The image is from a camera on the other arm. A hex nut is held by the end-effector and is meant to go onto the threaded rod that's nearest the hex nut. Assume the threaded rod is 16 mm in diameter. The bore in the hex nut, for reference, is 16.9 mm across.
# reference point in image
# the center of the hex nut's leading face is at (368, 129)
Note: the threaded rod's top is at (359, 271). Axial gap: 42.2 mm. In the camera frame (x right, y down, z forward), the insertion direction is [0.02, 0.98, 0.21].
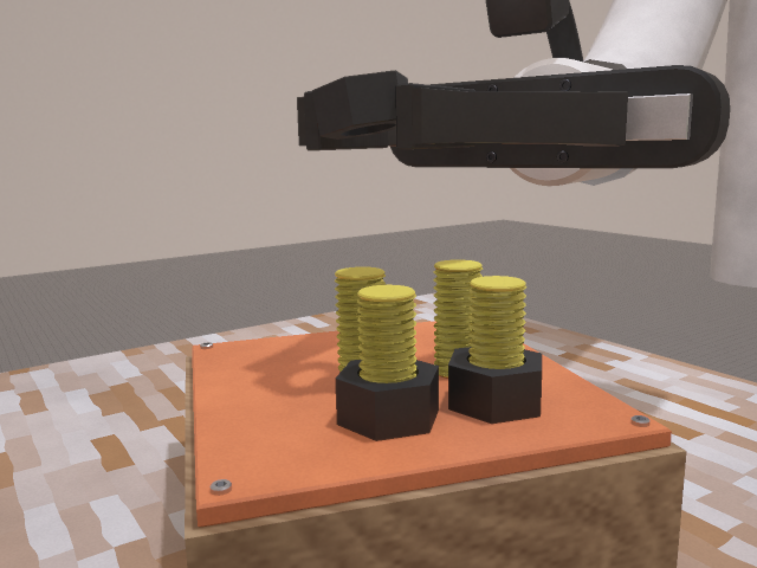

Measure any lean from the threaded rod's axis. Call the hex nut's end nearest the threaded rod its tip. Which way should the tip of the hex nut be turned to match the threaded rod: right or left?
Left
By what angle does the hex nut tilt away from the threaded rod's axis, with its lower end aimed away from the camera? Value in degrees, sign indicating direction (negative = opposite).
-6.3
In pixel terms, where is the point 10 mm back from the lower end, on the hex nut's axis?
(362, 96)
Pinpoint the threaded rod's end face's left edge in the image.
(336, 271)
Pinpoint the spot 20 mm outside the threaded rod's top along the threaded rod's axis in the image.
(358, 205)
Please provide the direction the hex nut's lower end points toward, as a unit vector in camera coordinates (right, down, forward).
[0.17, 0.98, 0.11]
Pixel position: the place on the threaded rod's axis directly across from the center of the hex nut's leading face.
(355, 129)
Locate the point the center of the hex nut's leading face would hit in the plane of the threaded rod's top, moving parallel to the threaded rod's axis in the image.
(371, 268)
